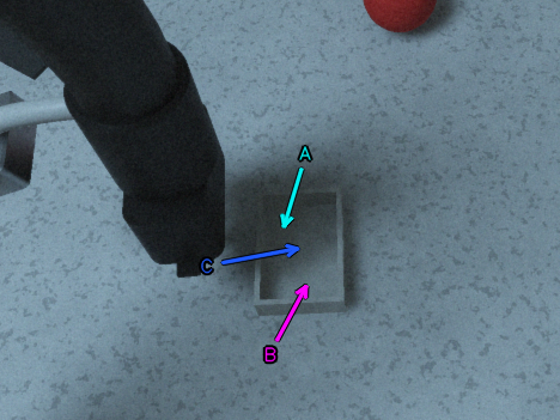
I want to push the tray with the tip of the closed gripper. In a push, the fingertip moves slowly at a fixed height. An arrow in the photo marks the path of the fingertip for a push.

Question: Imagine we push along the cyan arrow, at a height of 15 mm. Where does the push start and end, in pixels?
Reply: From [301, 169] to [284, 225]

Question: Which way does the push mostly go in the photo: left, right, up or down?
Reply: down

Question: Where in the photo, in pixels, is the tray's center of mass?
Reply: [301, 252]

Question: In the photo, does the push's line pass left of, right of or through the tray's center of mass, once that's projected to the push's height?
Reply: Left of it

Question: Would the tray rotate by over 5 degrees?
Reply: Yes.
